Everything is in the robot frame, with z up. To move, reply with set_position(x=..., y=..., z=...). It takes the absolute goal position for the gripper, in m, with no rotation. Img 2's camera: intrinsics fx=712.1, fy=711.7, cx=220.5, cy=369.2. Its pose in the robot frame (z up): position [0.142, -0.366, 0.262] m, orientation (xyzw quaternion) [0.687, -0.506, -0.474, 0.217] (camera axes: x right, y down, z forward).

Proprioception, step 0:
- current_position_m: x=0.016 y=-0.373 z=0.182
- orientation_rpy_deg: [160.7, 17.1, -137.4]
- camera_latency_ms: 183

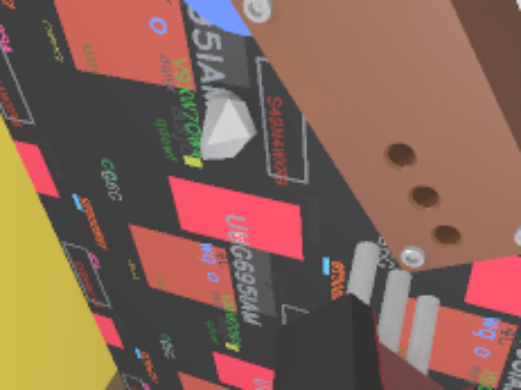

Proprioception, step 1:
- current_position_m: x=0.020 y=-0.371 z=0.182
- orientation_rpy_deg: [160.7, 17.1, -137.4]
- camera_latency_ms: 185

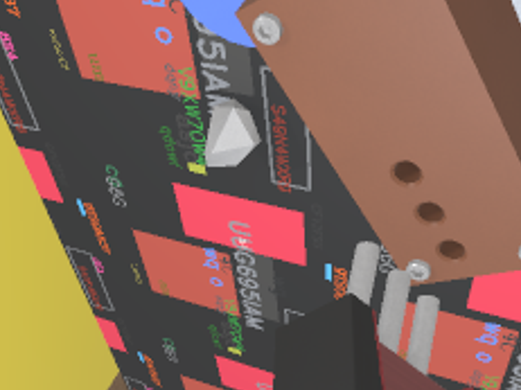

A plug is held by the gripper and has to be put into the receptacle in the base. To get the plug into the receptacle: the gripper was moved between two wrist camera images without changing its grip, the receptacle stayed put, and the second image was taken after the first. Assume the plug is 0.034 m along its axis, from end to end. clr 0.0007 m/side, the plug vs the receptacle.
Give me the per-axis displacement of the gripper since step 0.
x=0.004 y=0.002 z=0.000
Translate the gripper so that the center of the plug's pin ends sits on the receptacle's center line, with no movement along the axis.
set_position(x=0.016, y=-0.372, z=0.182)
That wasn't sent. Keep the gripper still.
set_position(x=0.020, y=-0.371, z=0.182)
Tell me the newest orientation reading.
[160.7, 17.1, -137.4]
